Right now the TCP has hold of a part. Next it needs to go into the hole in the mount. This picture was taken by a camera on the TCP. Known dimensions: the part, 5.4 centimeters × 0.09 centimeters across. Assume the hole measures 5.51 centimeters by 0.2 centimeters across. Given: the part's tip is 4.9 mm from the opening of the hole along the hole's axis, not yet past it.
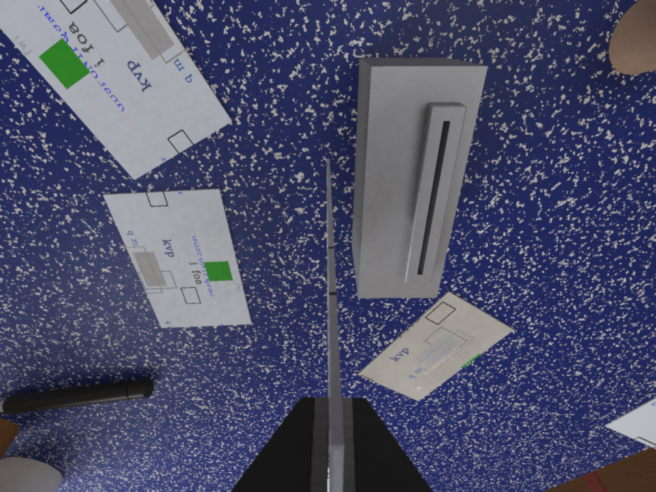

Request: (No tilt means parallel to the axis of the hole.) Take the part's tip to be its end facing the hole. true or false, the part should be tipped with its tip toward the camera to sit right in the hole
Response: true
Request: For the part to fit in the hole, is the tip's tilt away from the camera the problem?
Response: Yes
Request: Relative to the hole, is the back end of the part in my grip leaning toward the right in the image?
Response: Yes
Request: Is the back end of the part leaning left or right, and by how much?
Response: Right, 2°
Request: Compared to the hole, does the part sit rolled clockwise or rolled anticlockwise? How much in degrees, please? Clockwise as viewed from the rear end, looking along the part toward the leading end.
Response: 0°
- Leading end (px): (328, 240)
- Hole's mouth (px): (431, 207)
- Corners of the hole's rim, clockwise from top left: (443, 122), (450, 122), (422, 273), (417, 273)
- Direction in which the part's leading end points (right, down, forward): [-0.01, -0.46, 0.89]
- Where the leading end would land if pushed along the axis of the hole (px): (328, 233)
